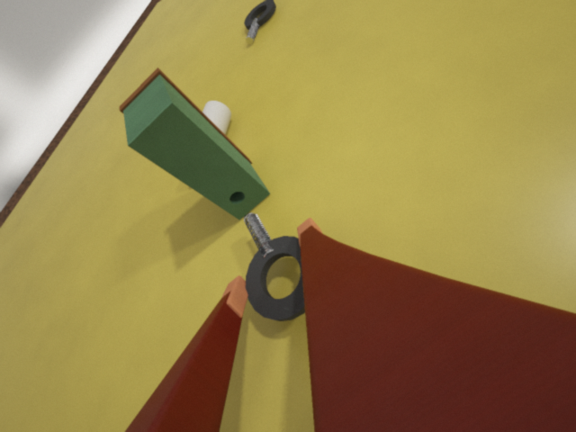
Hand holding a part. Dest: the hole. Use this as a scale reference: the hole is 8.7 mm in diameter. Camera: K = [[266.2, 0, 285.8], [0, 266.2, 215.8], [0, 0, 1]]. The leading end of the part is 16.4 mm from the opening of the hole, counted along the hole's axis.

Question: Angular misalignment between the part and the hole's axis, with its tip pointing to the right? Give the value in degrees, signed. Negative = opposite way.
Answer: -0.2
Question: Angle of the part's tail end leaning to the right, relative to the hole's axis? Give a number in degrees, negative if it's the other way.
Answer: 0.2
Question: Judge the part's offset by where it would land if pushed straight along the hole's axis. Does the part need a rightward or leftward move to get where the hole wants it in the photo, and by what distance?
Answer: Leftward, 1.2 mm
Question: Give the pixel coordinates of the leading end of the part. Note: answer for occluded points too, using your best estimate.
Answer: [250, 218]
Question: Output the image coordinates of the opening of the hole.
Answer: [237, 197]
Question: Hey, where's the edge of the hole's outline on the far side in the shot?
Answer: [240, 202]
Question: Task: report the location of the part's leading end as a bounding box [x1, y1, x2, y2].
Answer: [243, 212, 257, 223]
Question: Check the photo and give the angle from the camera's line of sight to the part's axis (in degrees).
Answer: 47.7
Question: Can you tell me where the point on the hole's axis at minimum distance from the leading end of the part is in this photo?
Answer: [247, 217]
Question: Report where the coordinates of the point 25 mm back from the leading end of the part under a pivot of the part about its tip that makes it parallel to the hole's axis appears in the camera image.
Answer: [269, 253]
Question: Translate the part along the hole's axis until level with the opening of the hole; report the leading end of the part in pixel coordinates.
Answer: [240, 198]
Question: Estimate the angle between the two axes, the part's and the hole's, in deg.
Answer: 0.2
